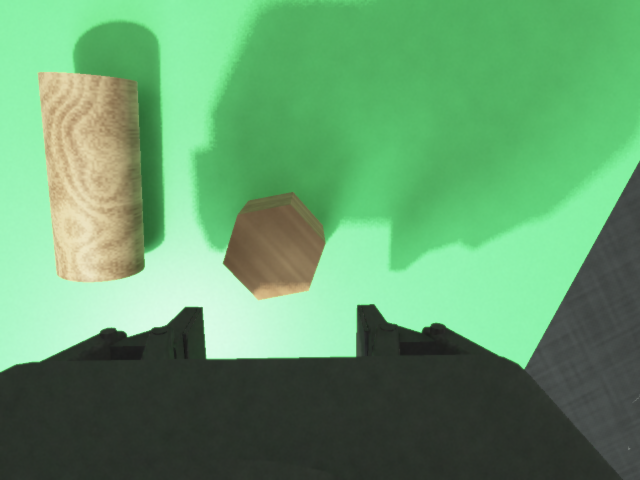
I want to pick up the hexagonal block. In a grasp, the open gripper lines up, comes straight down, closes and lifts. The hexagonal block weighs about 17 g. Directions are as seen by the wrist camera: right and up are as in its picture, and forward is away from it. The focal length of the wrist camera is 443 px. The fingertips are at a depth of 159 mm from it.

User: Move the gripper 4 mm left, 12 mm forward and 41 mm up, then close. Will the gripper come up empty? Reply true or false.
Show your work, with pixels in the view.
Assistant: Open fingertips: (202, 219) and (342, 218)
Their height above the table: 17 mm
Way in: clear.
The fingers overlap it by 13 mm from their tips.
Width at the pads: 36 mm
Once gripped, the pads press on it about 10° from head-on.
Weight: about 17 g
Center of mass: (276, 242), 9 mm horizontally from the middle of where it's gripped
The pads can hold that.
Answer: false

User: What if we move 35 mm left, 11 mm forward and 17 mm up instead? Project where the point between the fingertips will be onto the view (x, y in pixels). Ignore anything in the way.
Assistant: (191, 283)
